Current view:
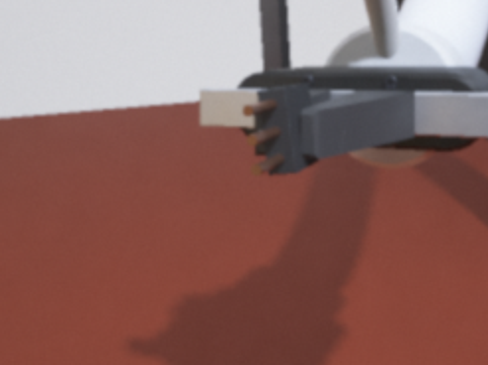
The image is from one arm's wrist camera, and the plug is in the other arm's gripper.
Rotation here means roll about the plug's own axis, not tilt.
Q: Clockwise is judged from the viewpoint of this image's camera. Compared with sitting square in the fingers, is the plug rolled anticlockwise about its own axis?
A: yes

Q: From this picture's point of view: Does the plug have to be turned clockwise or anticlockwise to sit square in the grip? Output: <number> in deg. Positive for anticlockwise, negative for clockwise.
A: -7

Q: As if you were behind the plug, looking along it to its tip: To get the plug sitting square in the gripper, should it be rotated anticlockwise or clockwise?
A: anticlockwise

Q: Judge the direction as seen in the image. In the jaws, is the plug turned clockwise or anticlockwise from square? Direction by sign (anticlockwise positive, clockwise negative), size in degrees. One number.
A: 7

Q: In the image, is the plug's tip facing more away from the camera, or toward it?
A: toward
